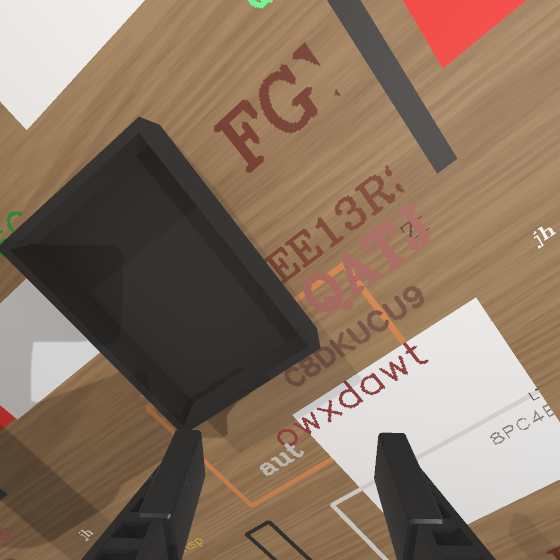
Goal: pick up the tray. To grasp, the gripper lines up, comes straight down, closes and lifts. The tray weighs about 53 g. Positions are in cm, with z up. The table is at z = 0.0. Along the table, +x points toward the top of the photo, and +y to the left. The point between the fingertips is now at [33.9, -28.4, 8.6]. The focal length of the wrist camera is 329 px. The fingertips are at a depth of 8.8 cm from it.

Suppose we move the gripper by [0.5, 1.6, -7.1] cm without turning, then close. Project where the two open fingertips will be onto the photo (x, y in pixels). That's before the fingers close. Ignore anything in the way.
[207, 323] and [305, 324]

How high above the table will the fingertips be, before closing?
1.5 cm

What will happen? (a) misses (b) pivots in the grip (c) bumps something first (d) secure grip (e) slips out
c

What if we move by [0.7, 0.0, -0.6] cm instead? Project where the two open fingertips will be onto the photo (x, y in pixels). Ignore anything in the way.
[207, 415] and [372, 417]

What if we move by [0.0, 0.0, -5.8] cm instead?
[236, 347] and [342, 347]

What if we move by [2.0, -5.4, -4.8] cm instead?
[370, 317] and [491, 317]

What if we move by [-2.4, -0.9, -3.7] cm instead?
[254, 427] and [370, 428]

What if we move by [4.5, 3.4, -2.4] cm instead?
[101, 268] and [253, 268]

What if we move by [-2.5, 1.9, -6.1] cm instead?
[198, 389] and [296, 390]
